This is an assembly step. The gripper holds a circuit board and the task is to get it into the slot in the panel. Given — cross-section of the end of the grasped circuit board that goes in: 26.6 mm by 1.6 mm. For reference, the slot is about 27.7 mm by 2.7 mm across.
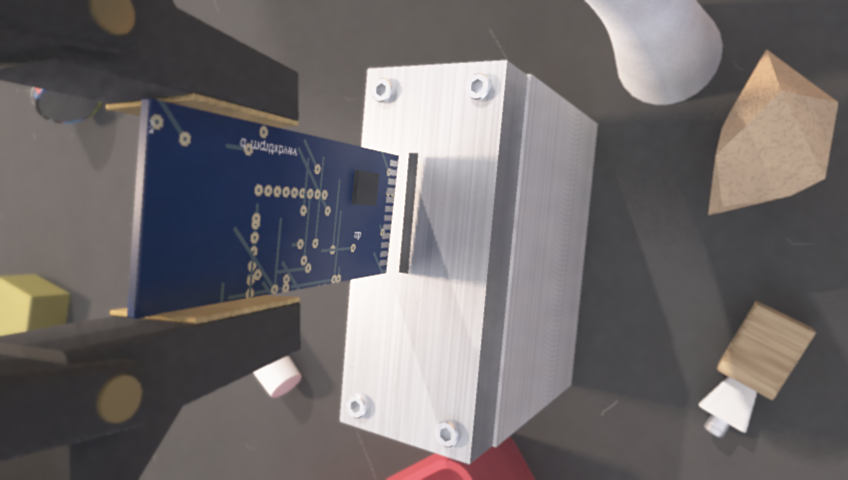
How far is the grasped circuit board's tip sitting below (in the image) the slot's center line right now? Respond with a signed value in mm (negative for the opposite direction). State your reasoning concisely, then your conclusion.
Leading end at (390, 214), slot at (408, 213)
Gap along the axis ≈ 3.9 mm
Pushed straight in, it lands at (399, 215)
Its miss has a component of 2.5 px down in the image
Scale that way ≈ 4.36 px/mm
Offset = 2.5 / 4.36 = 0.6 mm
Answer: 0.6
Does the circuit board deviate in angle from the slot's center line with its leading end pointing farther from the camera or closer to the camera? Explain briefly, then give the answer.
Leading end at (390, 214)
50 mm back along its center line: (228, 211)
If it were straight, that would be at (204, 202)
The difference has a component of 23.3 px closer to the camera
At about 4.67 px/mm, that's 23.3 / 4.67 = 5.0 mm
Its rear end leans asin(5.0 / 50) = 6° that way, so its leading end points farther from the camera
Answer: Farther
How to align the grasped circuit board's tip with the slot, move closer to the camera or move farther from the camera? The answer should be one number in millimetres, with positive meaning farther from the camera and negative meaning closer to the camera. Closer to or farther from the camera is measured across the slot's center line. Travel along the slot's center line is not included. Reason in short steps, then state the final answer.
Leading end at (390, 214), slot at (408, 213)
Gap along the axis ≈ 3.9 mm
Pushed straight in, it lands at (399, 215)
Its miss has a component of 9.1 px farther from the camera
Scale that way ≈ 3.69 px/mm
Offset = 9.1 / 3.69 = 2.5 mm
Answer: -2.5
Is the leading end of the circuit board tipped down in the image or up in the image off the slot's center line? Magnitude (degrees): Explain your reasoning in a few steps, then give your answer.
Leading end at (390, 214)
50 mm back along its center line: (228, 211)
If it were straight, that would be at (204, 202)
The difference has a component of 7.3 px down in the image
At about 6.84 px/mm, that's 7.3 / 6.84 = 1.1 mm
Its rear end leans asin(1.1 / 50) = 1° that way, so its leading end points up in the image
Answer: Up, 1°
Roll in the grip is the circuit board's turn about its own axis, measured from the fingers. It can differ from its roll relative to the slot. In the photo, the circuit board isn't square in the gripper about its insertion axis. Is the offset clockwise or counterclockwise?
Clockwise
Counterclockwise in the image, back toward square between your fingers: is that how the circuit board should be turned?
Yes
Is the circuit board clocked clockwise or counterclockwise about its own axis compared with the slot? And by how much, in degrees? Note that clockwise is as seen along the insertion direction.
Clockwise, 2°
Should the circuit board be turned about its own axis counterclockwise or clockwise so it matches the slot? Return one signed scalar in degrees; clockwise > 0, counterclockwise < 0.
-2
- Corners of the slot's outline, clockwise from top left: (408, 152), (418, 152), (408, 274), (398, 272)
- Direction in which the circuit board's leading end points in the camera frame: [0.41, -0.03, 0.91]
